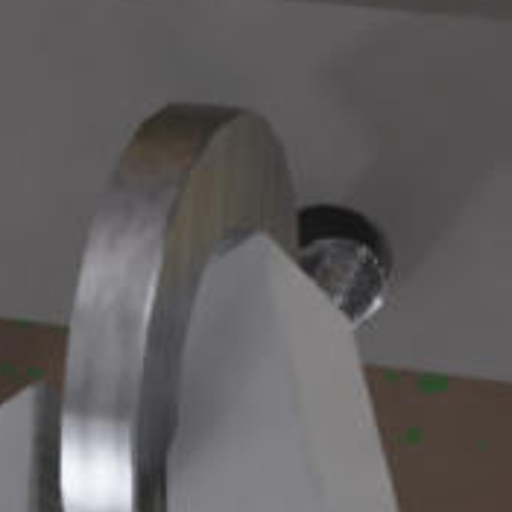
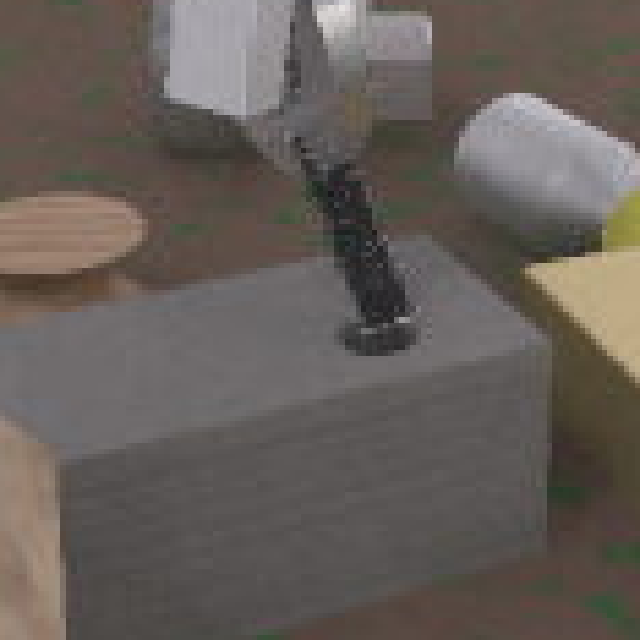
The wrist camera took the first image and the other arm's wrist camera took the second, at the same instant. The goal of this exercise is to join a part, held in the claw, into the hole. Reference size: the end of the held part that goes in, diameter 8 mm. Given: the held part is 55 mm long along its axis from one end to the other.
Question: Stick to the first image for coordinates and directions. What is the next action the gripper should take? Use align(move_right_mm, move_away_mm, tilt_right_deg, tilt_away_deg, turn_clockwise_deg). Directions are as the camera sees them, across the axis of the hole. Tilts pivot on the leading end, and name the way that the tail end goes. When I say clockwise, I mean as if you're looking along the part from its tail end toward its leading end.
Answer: align(-1.4, -1.3, 13, 27, 0)

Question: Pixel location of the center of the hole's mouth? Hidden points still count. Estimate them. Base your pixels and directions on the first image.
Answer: [329, 254]

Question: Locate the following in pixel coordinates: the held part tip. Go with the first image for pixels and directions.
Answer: [339, 284]

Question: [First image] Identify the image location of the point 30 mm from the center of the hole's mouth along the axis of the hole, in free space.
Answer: [269, 502]

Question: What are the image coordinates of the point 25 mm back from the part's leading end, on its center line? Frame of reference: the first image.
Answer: [247, 335]

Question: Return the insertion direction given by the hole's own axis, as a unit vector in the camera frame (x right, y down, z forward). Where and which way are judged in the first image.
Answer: [0.22, -0.61, 0.76]

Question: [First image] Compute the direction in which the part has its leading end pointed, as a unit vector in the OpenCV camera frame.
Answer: [0.37, -0.15, 0.92]

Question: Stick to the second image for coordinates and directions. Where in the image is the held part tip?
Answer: [389, 324]

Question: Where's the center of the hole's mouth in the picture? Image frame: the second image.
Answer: [376, 335]

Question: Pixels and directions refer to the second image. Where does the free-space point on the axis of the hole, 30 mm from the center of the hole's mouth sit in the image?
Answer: [371, 106]

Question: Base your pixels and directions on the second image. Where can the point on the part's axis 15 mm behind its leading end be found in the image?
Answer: [345, 210]

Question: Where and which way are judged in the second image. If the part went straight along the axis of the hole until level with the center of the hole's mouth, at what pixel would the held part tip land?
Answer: [390, 338]

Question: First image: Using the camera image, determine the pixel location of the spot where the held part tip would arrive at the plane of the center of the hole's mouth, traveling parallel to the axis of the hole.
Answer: [343, 270]

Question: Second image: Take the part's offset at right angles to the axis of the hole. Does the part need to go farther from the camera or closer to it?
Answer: Farther from the camera, by 0.8 mm.

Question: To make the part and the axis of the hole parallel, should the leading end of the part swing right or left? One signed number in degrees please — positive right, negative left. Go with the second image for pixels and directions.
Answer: -20

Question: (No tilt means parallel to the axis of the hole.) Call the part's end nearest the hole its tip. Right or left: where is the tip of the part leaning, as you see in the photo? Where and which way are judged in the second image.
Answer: right
